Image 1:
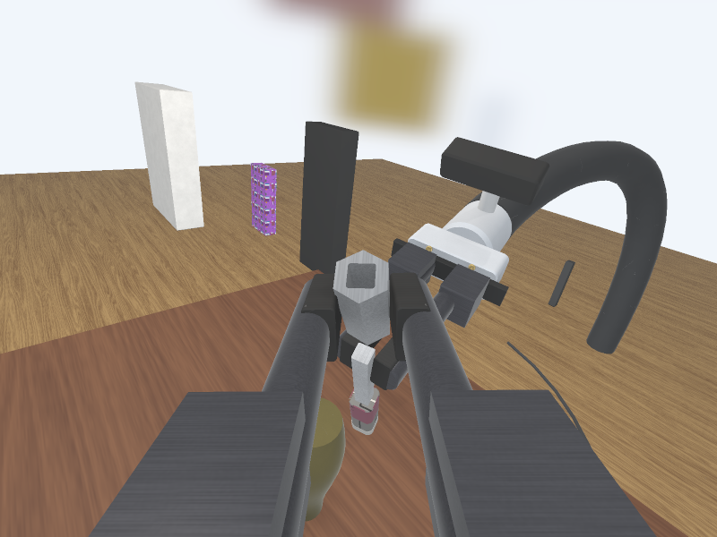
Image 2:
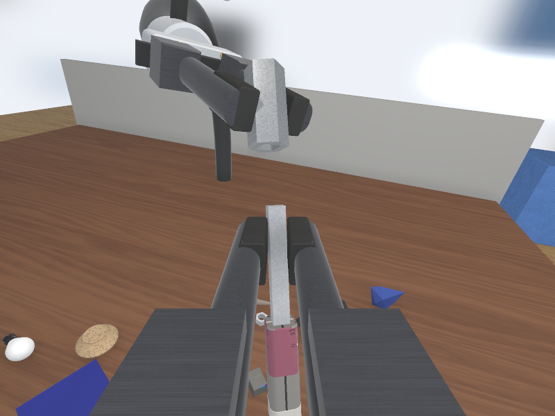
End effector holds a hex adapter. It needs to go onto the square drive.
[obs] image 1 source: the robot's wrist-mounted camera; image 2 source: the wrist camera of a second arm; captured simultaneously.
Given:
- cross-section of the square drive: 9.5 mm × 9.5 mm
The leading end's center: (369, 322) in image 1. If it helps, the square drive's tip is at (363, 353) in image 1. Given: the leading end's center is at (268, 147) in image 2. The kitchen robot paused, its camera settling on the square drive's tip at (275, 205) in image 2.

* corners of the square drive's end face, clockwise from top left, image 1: (358, 342), (375, 349), (367, 365), (350, 357)
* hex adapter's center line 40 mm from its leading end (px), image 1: (361, 278)
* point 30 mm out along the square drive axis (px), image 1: (362, 323)
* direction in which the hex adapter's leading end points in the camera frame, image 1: [0.09, 0.51, 0.85]
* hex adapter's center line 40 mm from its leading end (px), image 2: (264, 72)
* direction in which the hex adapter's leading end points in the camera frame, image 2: [0.06, 1.00, -0.06]
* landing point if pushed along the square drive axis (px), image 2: (271, 206)
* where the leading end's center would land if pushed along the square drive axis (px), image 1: (369, 352)
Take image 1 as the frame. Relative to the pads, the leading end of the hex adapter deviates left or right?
right
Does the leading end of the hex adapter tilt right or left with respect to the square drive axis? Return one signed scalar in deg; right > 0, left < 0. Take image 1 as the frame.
4
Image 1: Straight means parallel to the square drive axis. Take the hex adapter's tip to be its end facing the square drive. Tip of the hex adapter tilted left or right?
Right
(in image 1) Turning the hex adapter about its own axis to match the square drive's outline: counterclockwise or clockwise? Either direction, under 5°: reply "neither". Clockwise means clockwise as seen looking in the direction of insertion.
clockwise
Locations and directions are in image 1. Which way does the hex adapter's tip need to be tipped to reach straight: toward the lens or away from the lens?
Toward the lens, by 7°.
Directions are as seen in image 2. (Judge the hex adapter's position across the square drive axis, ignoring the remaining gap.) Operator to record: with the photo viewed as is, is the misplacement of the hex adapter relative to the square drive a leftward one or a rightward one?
Leftward
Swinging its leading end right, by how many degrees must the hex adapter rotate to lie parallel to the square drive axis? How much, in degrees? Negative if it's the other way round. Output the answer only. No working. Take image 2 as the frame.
-1
